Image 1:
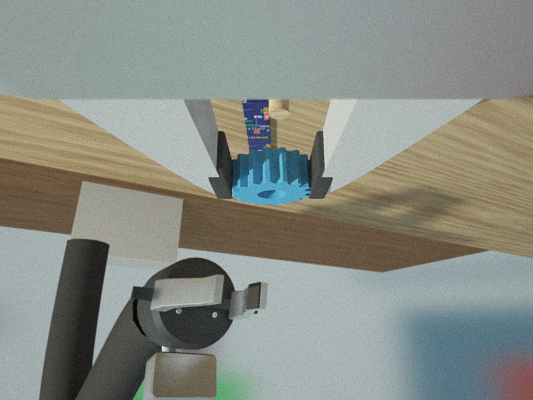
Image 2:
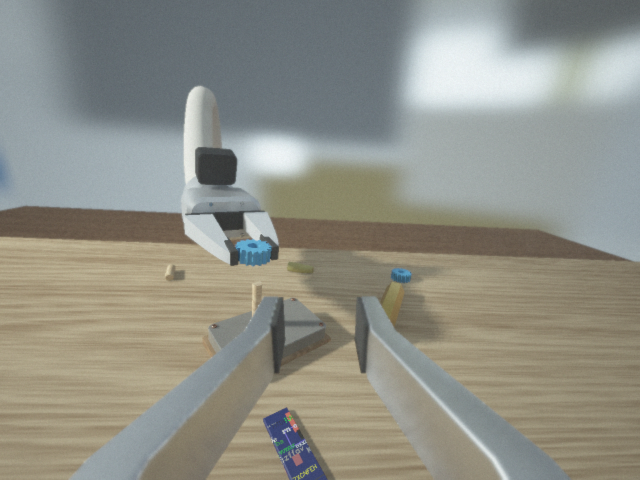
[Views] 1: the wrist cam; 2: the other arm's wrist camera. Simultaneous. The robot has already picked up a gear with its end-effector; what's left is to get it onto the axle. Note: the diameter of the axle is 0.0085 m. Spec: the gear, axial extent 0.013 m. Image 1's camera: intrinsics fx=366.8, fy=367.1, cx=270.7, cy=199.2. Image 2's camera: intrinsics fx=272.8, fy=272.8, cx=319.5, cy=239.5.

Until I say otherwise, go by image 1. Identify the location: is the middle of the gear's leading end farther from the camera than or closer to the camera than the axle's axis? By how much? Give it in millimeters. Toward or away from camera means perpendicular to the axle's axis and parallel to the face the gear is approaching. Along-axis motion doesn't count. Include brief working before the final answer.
Image 1: leading end at (270, 163), axle at (279, 114)
Image 2: leading end at (253, 258), axle at (257, 283)
Let g be the gap along the axis, d the offset away from image 1's camera, and s the offset to the right in image 1
s ≈ -3.4 mm
In image 1 it looks 18.4 mm out along the axis: 0.87 g + 0.49 d + 0.01 s = 18.4
In image 2 it looks 21.3 mm out along the axis: 0.86 g - 0.48 d + 0.18 s = 21.3
Solving: g = 23.3 mm, d = -3.8 mm
So: closer, 3.8 mm
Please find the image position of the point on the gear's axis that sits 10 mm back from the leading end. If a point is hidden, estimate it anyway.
(271, 187)
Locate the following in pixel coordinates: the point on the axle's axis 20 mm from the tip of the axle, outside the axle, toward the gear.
(279, 159)
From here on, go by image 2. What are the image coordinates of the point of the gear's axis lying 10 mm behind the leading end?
(253, 248)
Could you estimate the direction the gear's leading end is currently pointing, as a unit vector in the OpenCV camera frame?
[-0.14, 0.93, 0.34]
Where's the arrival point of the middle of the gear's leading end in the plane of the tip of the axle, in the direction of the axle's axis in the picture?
(252, 281)
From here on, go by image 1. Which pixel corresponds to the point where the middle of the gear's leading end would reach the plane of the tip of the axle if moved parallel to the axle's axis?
(270, 109)
